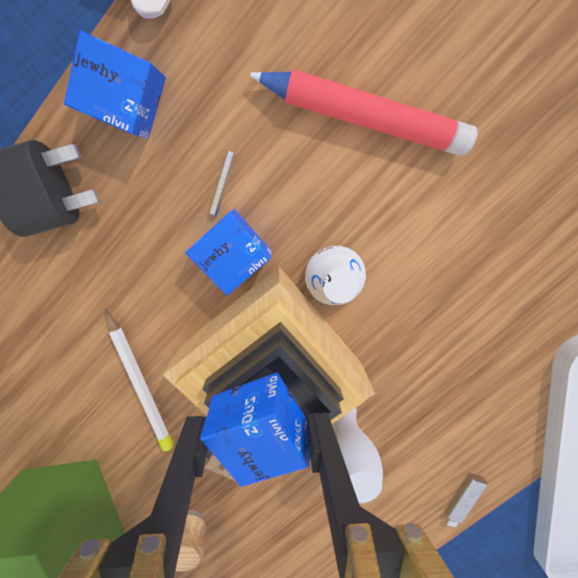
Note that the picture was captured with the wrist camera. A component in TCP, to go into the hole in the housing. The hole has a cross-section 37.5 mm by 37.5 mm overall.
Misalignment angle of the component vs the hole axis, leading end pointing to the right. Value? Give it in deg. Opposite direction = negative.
2

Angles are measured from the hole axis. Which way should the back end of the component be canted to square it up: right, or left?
It should be canted right.

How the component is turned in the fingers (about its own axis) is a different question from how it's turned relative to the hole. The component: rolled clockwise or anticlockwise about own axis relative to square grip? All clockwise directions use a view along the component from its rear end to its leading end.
anticlockwise

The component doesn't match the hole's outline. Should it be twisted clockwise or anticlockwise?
anticlockwise

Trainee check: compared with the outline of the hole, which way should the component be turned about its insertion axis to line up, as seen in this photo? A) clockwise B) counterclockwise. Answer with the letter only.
B

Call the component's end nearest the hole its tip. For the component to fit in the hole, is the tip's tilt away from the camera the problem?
No

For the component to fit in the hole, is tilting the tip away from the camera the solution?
Yes

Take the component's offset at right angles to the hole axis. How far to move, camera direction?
4.0 mm away from the camera.
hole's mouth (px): (273, 408)
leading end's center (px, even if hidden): (261, 407)
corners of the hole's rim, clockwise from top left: (215, 404), (279, 356), (331, 412), (268, 455)
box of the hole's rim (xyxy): [215, 356, 331, 455]
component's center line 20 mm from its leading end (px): (256, 447)
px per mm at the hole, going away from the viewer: 1.9
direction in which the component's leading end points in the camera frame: [0.02, -0.45, 0.89]
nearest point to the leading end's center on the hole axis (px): (273, 416)
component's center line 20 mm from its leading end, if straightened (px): (259, 440)
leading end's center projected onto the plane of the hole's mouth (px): (262, 400)
